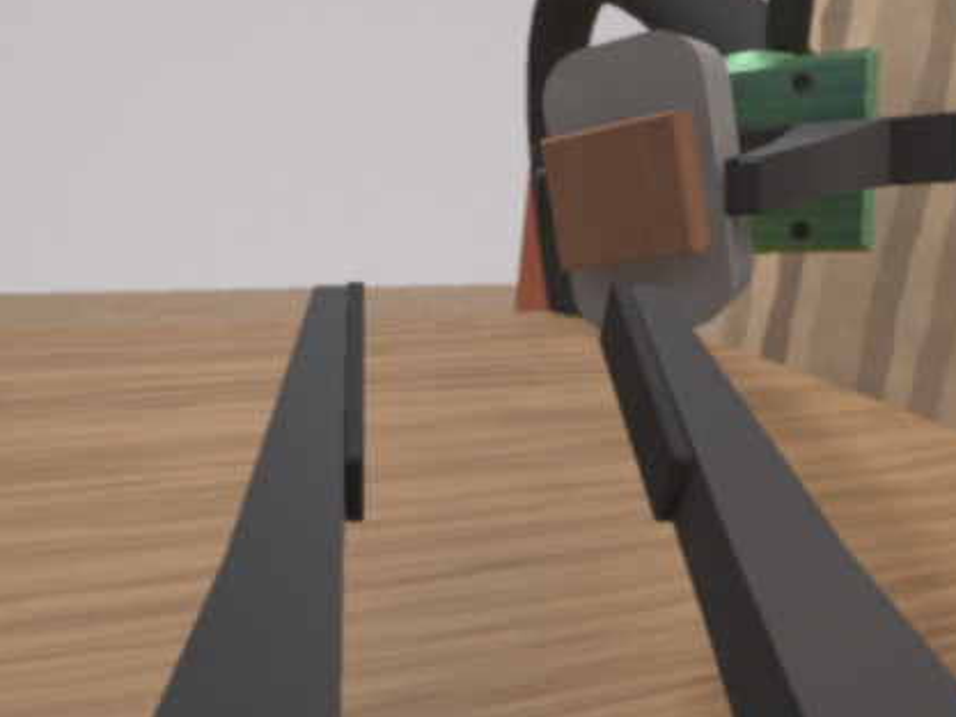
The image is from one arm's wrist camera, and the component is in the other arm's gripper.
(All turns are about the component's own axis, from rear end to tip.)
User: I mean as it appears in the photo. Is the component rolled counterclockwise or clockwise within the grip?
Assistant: counterclockwise

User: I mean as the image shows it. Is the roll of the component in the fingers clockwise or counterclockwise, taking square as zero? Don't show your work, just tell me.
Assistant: counterclockwise

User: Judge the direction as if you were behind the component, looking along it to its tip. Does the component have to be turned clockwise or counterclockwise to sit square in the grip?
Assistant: counterclockwise

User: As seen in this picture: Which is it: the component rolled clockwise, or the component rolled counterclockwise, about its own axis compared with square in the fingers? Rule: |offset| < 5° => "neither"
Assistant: counterclockwise

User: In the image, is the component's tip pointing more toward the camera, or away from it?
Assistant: toward
